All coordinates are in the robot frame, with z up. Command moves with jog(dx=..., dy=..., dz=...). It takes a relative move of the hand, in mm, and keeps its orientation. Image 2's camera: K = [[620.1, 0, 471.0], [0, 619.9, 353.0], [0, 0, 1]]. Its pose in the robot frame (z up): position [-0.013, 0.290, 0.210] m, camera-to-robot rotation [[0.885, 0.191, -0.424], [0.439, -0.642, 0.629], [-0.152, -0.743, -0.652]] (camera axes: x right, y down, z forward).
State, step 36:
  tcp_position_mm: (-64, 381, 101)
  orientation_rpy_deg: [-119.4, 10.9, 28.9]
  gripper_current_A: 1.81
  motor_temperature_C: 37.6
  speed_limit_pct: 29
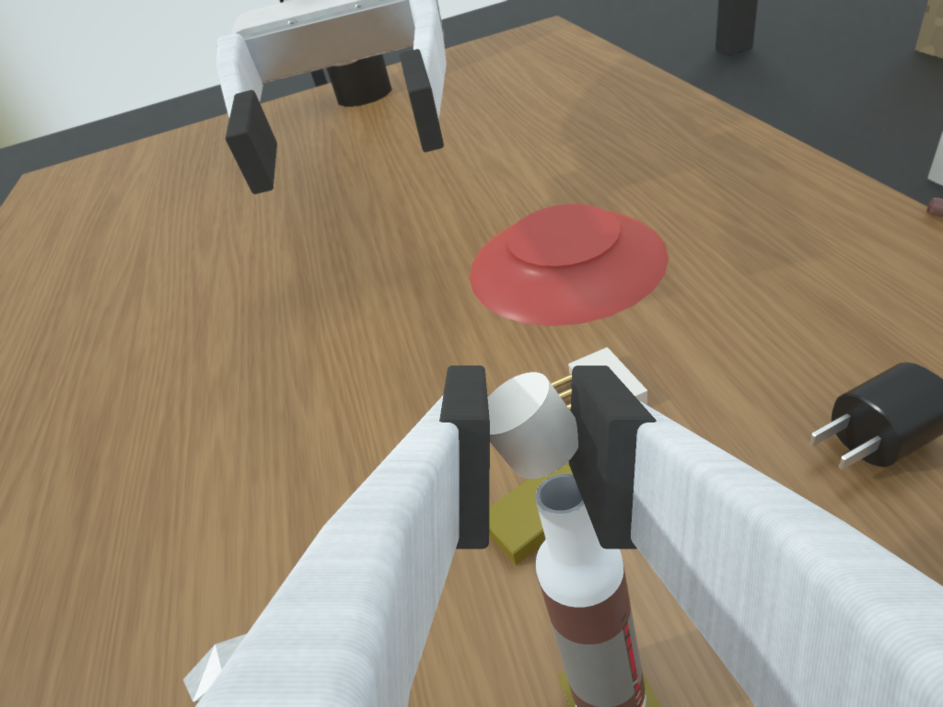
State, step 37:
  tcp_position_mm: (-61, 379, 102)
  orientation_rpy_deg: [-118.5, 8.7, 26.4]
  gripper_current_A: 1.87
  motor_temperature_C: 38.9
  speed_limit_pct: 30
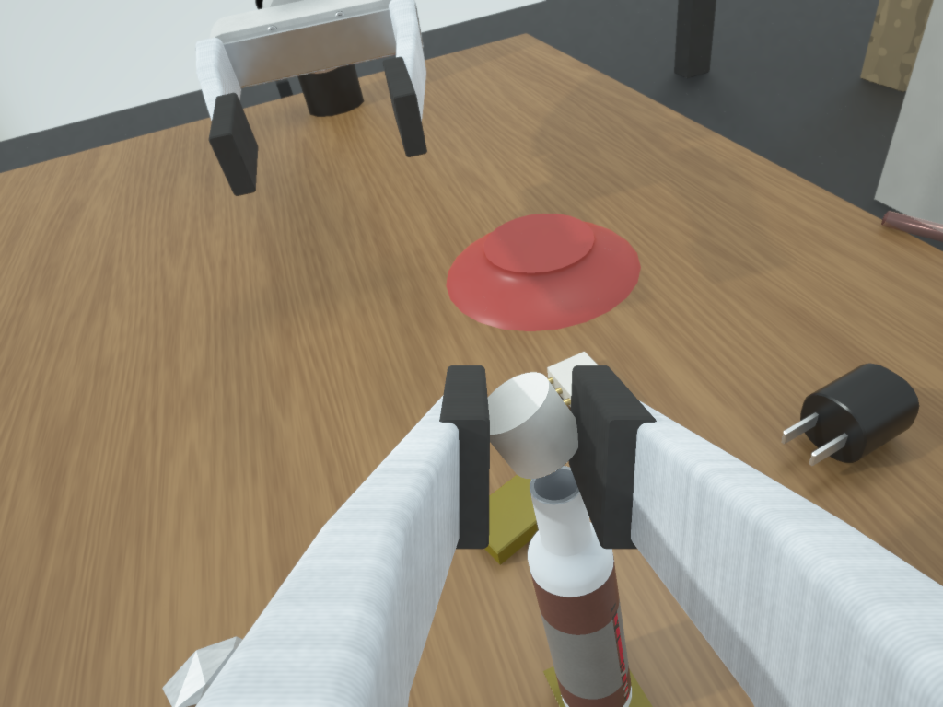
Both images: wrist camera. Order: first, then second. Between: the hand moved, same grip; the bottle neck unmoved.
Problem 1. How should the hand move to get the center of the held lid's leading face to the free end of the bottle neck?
jog(dx=2, dy=-2, dz=-10)
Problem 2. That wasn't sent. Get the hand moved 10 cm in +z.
jog(dx=0, dy=0, dz=100)
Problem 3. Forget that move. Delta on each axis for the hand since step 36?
(3, -2, 1)
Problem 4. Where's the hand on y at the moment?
379 mm
